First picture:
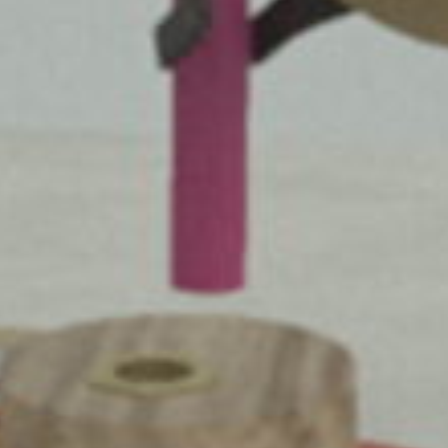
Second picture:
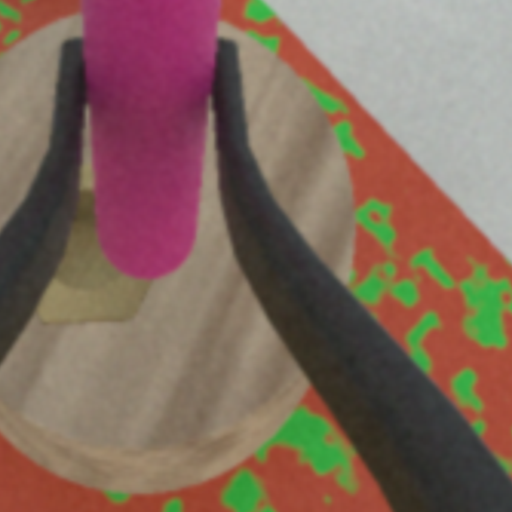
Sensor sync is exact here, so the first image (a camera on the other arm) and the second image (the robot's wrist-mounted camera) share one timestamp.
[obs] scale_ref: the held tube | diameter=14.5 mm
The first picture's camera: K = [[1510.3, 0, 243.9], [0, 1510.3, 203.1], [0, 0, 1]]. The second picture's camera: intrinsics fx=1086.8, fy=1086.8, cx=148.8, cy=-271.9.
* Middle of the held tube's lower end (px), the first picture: (208, 285)
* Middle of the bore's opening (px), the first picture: (153, 370)
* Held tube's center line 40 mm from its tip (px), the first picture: (210, 72)
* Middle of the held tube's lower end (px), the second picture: (146, 226)
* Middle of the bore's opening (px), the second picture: (87, 238)
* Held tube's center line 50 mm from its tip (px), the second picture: (149, 56)
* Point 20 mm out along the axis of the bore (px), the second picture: (82, 187)
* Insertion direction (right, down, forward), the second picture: [0.00, 0.70, 0.71]
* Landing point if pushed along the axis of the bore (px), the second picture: (147, 267)
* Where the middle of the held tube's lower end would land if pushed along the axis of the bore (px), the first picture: (208, 371)
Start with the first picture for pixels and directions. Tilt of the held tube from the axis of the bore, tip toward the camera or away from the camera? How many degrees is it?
0°
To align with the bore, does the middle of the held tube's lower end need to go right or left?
Left
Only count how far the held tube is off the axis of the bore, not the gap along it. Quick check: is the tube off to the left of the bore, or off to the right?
It's off to the right.
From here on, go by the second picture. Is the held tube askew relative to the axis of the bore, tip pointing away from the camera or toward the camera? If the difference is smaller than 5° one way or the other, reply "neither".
neither
